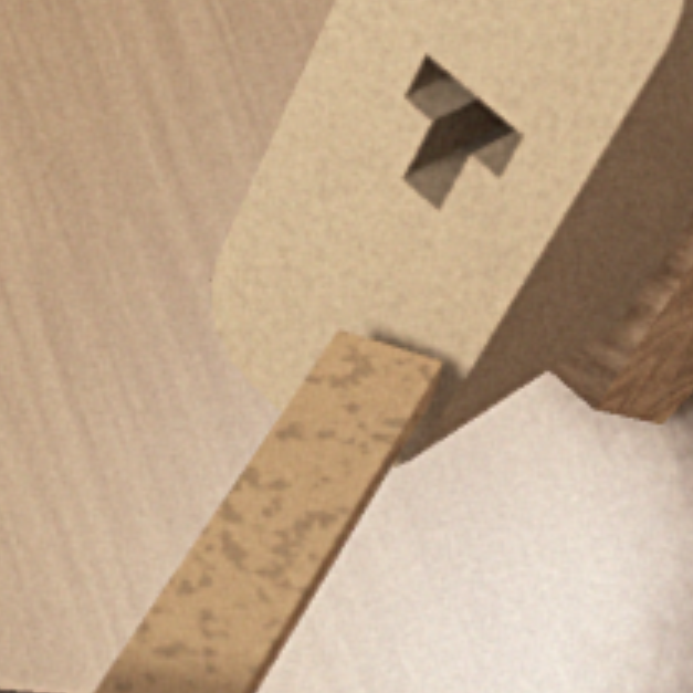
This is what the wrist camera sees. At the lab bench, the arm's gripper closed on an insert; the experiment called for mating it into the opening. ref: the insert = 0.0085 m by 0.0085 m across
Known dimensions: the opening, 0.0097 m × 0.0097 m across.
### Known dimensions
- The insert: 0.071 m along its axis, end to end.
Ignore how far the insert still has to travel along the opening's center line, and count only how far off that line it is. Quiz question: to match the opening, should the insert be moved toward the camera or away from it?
Toward it

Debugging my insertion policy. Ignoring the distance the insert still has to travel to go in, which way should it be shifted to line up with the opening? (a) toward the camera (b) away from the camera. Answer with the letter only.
a

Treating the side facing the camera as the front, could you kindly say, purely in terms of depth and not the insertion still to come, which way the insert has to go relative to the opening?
Toward the front

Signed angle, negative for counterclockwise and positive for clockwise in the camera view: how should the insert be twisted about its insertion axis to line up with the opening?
16°

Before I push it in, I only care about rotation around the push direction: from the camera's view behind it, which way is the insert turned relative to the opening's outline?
Counterclockwise

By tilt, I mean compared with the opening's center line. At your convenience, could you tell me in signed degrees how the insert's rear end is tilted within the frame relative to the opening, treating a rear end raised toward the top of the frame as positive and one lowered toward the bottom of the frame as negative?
-15°

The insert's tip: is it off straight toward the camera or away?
Away, by 10°.

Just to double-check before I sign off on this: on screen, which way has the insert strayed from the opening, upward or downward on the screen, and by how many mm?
Downward, 13.4 mm

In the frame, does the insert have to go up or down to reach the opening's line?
It has to go up in the frame.

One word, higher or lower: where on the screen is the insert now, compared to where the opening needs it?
lower
